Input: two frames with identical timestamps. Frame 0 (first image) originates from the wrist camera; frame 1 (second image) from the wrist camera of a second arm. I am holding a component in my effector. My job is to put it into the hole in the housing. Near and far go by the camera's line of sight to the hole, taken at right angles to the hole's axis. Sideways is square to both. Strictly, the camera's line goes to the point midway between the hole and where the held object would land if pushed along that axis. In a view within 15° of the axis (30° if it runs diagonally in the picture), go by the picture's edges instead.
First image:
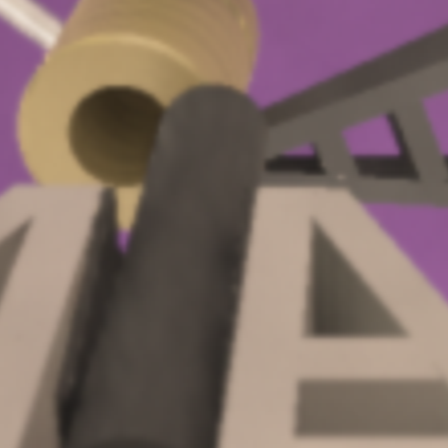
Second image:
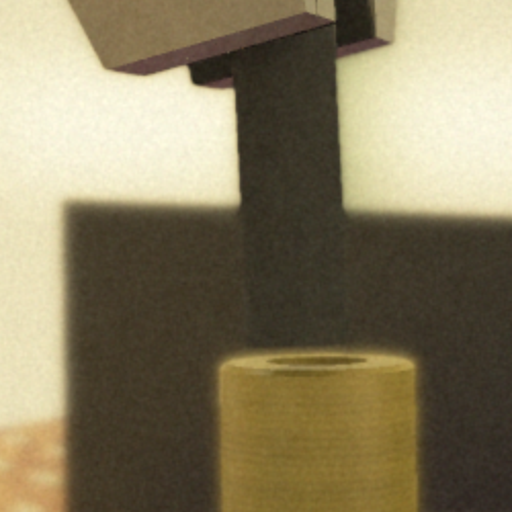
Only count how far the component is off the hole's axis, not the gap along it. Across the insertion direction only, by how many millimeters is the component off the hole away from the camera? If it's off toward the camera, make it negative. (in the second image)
-6.4 mm

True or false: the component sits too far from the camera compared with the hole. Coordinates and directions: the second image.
False

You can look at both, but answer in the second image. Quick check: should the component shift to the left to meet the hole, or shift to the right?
It should shift to the right.

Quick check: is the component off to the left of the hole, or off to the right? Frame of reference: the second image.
It's off to the left.

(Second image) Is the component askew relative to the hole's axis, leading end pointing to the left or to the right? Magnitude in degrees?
2.1° right

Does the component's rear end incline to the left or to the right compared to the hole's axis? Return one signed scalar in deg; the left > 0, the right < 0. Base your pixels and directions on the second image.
2.1

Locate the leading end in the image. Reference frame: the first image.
(214, 133)

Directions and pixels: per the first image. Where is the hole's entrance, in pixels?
(122, 136)

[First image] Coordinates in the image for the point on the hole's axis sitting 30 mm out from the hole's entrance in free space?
(30, 340)

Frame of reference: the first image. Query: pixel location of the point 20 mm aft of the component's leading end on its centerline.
(184, 269)

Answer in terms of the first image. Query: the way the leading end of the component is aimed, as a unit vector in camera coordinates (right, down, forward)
[-0.02, -0.41, 0.91]

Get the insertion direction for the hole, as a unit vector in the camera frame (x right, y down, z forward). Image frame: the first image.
[0.01, -0.39, 0.92]

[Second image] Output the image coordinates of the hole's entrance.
(317, 360)

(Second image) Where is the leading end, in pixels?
(298, 340)

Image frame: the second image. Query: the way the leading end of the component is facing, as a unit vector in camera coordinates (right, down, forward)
[0.05, 1.00, 0.01]

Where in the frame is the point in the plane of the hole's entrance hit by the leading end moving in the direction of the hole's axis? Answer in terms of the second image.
(298, 369)

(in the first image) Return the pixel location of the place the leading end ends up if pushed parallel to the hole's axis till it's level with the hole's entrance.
(217, 123)

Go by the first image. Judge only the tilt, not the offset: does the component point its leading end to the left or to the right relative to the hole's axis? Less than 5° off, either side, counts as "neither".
neither

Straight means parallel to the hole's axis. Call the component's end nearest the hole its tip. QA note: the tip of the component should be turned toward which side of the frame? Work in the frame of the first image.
Right
